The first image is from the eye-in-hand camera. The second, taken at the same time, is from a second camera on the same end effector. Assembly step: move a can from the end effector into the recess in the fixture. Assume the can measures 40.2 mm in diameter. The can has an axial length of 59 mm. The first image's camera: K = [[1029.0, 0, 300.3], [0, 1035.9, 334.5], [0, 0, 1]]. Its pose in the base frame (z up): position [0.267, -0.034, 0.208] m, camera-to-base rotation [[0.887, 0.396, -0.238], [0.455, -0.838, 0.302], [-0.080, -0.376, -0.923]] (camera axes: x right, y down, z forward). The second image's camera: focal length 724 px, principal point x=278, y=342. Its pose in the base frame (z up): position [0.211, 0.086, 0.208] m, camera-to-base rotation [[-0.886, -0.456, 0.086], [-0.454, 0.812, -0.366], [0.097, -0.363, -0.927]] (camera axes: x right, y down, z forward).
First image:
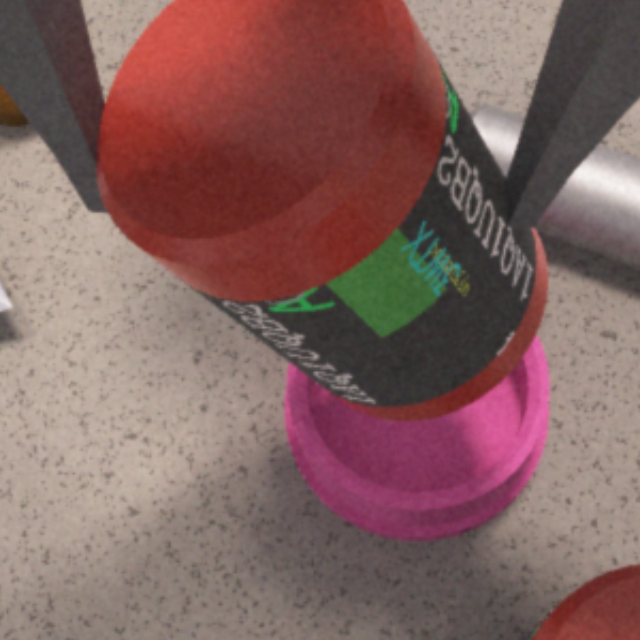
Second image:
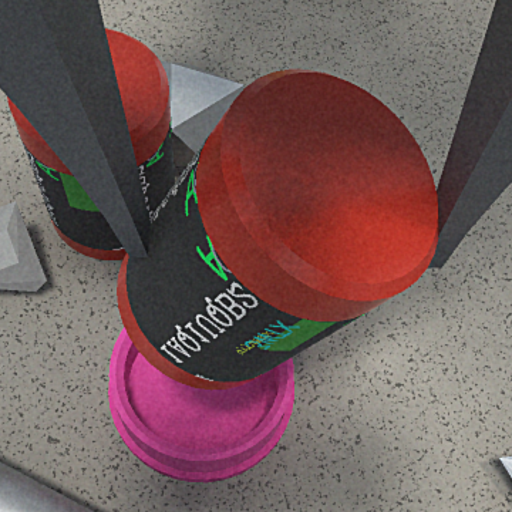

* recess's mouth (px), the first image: x=416, y=379
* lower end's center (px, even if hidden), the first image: x=423, y=300
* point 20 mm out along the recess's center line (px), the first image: x=419, y=341
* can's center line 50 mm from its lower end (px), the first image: x=273, y=131
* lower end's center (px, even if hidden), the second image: x=203, y=304
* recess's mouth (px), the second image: x=202, y=370
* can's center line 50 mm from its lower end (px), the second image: x=316, y=201
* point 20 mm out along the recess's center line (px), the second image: x=202, y=343
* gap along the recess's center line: 4.0 cm
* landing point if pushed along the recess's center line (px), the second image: x=203, y=365
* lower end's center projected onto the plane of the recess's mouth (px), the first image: x=416, y=386
